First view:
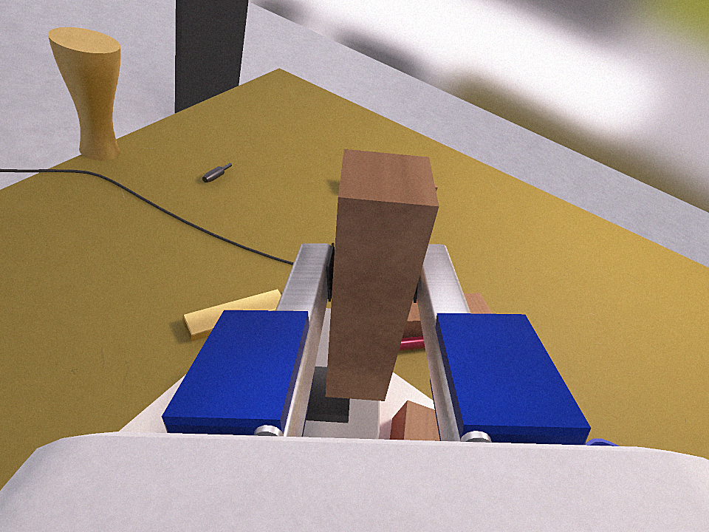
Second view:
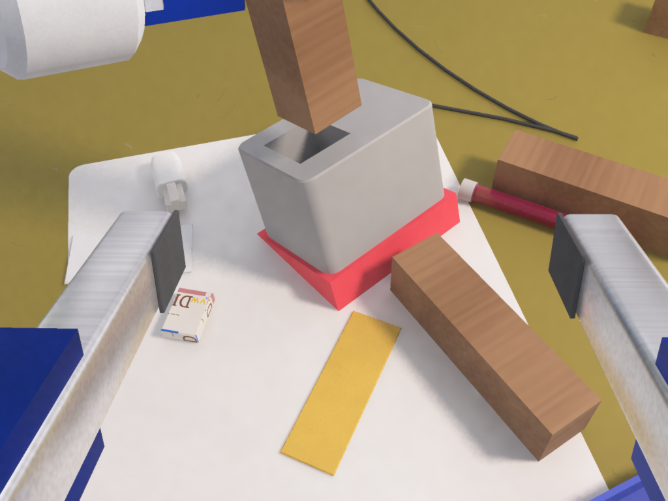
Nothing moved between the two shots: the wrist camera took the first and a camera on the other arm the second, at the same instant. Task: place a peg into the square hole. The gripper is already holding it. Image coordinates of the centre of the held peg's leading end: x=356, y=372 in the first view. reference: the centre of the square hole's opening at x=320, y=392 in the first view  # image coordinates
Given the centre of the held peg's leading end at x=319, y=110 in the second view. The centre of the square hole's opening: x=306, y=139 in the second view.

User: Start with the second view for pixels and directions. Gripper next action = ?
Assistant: Swing the peg's rear end 3 deg further from the camera, pivoting on its tip. Shift the peg 9.4 mm to the left and 15.7 mm further from the camera. Then push it straight in.
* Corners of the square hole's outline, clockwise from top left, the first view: x=295, y=365, x=351, y=368, x=348, y=423, x=285, y=419
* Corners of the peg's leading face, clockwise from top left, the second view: x=277, y=116, x=322, y=89, x=361, y=105, x=315, y=134
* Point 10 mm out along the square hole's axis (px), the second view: x=301, y=121
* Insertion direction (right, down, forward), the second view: [0.21, 0.76, 0.61]
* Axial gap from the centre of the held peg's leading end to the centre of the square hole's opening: 21.0 mm
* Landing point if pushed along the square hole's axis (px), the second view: x=329, y=149
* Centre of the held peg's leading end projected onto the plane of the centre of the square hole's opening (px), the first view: x=355, y=394
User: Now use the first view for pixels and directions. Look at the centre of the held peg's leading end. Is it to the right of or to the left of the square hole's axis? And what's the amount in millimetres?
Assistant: 18.2 mm right
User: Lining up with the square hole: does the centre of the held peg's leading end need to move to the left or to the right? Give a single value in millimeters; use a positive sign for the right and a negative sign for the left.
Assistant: -18.2
